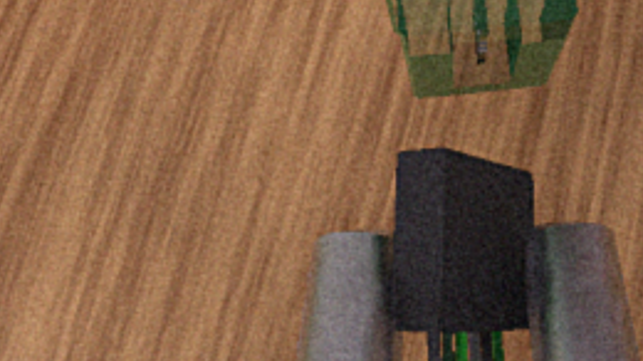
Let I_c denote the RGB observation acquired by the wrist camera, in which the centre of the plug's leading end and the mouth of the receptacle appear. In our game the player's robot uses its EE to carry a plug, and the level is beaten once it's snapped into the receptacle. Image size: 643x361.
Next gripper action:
Swing the plug's back end 6 deg right and 3 deg to the far side, pivoting on its leading end. Twist it 31 deg clockwise, as seen from its back end. Shift the plug 2.2 mm right and 3.3 mm to the near side. Then push it straight in.
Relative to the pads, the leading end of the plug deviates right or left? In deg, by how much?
3 deg right
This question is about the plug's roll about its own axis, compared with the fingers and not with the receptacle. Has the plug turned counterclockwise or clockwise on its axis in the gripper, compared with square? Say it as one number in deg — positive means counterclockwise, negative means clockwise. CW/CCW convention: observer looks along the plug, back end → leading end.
31
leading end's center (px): [469, 162]
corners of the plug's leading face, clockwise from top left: [396, 150], [444, 145], [533, 171], [490, 175]
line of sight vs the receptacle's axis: 77 deg
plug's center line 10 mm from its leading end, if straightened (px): [481, 275]
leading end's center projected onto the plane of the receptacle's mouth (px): [460, 76]
